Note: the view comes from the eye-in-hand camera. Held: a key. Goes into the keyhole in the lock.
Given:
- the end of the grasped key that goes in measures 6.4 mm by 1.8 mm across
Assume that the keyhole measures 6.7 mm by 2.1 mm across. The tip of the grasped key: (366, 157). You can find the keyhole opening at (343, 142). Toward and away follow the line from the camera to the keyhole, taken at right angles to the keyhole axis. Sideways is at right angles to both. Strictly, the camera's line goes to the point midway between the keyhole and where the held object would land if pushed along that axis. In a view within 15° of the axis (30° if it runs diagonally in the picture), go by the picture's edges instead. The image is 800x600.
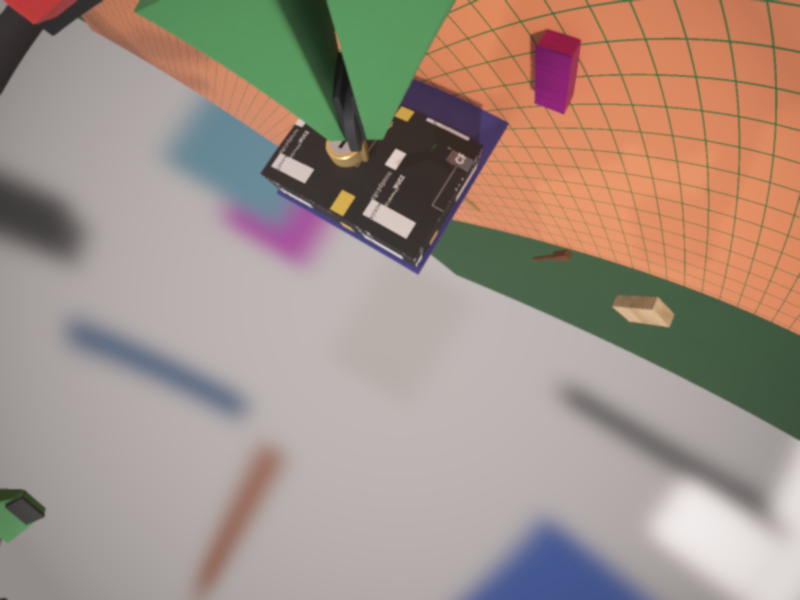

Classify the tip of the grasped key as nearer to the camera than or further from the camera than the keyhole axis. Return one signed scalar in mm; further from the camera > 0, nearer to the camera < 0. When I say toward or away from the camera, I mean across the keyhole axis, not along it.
-16.7
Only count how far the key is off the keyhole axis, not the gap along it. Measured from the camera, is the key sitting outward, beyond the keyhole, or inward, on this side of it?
Inward
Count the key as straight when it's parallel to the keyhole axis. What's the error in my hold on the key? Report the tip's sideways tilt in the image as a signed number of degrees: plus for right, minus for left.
-3°
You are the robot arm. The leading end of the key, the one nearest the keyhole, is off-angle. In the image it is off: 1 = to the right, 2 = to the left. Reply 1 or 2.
2
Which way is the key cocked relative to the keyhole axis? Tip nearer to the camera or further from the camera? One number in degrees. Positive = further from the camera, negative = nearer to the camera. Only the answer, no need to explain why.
4
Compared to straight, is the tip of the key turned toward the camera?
No
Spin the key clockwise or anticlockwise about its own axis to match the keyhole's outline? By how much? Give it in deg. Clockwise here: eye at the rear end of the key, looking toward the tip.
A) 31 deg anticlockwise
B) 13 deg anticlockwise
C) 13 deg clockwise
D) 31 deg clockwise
D
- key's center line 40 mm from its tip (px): (353, 104)
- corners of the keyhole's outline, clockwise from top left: (345, 135), (349, 137), (341, 148), (337, 147)
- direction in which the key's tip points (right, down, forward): [0.00, 0.00, 1.00]
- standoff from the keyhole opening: 7.9 mm
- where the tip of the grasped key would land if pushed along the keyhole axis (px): (369, 165)
